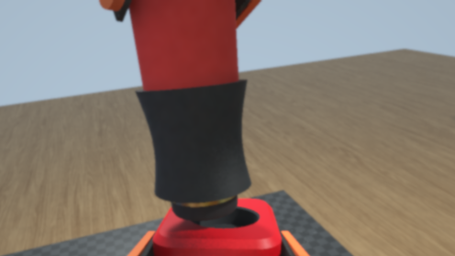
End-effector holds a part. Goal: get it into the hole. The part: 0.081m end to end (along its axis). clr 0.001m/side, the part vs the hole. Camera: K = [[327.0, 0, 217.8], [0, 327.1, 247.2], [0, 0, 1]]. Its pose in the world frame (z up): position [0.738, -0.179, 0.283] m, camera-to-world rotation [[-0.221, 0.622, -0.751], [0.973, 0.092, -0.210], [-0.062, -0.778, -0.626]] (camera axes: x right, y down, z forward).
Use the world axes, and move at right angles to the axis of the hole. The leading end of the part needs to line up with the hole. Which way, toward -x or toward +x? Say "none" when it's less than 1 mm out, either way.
-x
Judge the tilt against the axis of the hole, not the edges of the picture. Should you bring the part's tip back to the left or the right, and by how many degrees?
The left, 5°
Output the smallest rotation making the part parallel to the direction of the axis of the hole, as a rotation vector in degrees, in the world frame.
[-4, -5, -1]
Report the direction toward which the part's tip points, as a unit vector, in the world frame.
[0.16, 0.06, -0.99]
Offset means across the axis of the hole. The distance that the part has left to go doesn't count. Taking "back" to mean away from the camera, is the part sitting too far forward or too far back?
too far forward
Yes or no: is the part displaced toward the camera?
Yes
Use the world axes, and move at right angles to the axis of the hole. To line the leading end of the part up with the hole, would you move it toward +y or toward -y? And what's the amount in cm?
+y, 0.50 cm
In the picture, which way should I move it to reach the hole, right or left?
right
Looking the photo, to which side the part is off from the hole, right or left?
Left
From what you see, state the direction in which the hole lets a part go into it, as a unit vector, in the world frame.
[0.25, 0.00, -0.97]
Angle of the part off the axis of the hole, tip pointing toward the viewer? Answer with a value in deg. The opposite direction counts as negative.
-4
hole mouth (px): (224, 215)
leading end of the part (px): (205, 207)
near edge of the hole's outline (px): (225, 227)
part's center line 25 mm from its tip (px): (196, 129)
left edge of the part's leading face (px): (174, 210)
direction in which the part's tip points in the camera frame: [0.09, 0.87, 0.48]
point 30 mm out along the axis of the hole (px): (224, 125)
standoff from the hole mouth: 0.47 cm
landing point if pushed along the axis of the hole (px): (205, 221)
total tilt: 7 degrees
